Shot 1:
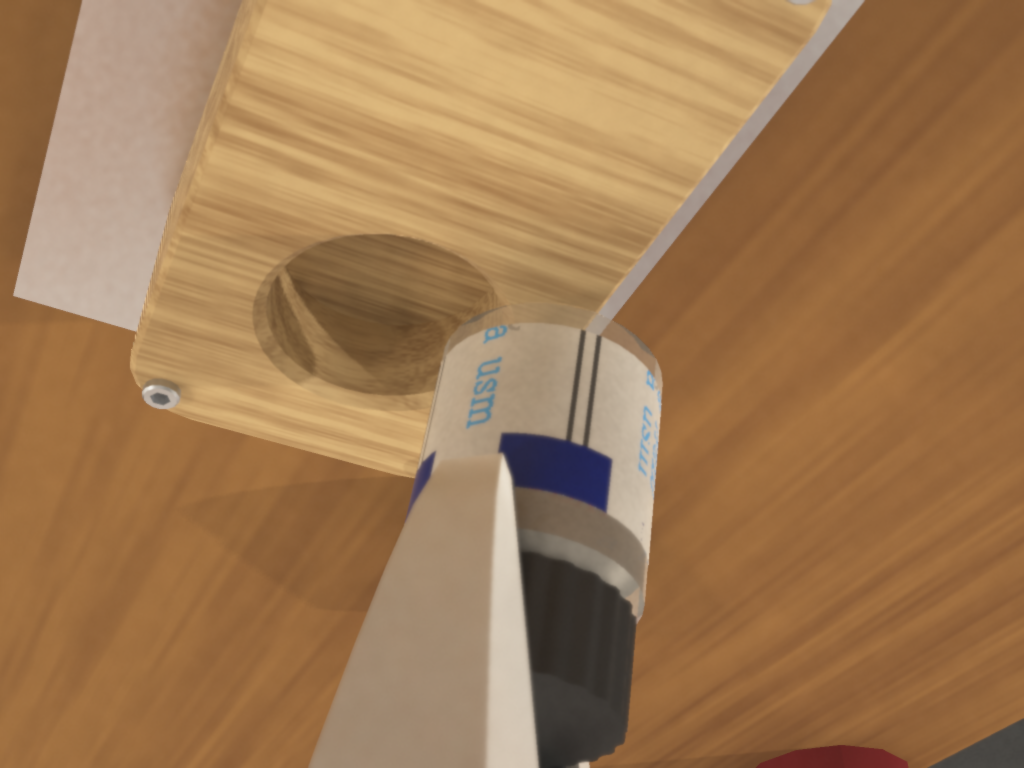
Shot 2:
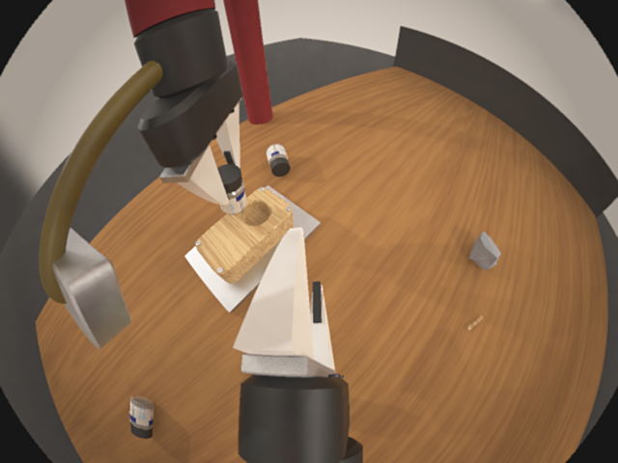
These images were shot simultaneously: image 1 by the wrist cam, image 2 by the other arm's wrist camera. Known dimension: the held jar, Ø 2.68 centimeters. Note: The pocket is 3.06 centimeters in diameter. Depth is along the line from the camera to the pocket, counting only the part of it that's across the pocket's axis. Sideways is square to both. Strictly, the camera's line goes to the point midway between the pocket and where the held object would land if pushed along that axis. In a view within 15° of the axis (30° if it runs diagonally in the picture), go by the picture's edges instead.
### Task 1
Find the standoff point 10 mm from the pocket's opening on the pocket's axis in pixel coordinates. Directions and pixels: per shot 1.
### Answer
x=379, y=389
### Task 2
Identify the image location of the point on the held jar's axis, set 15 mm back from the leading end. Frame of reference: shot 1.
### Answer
x=537, y=465
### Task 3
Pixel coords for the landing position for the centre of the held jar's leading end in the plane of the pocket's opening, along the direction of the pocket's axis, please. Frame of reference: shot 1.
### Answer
x=551, y=312
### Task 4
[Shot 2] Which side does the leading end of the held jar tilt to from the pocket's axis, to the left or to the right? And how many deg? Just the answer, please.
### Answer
7° left
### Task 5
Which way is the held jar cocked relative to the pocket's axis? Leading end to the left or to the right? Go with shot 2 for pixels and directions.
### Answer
left
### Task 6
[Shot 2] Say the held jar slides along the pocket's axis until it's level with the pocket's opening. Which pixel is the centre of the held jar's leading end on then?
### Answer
x=236, y=210
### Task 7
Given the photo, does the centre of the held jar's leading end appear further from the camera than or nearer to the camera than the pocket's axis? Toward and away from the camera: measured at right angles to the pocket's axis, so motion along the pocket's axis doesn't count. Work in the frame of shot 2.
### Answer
further
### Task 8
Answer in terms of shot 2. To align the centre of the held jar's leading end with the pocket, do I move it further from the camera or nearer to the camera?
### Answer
nearer
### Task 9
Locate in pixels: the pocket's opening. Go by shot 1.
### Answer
x=384, y=329
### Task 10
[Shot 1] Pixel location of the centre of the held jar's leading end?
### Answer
x=553, y=364
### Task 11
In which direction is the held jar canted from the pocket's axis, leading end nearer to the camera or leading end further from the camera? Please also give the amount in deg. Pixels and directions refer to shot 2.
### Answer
4° further
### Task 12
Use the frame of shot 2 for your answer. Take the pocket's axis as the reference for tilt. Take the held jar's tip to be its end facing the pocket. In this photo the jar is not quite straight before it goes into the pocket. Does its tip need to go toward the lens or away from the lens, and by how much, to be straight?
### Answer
Toward the lens, 4°
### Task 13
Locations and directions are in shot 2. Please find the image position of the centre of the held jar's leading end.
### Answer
x=234, y=205
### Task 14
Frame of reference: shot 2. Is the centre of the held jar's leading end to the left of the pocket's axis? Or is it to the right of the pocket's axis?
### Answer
left
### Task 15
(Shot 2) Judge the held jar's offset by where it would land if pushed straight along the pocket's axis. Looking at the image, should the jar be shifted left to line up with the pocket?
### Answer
No
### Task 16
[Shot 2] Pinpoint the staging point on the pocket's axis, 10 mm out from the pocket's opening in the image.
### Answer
x=253, y=206
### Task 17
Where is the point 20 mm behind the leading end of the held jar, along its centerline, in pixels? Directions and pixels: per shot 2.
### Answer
x=231, y=192
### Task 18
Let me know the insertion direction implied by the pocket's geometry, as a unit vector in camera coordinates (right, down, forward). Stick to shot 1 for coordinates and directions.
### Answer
[0.00, -0.77, 0.64]
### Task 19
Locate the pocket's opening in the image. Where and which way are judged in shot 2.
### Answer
x=255, y=212
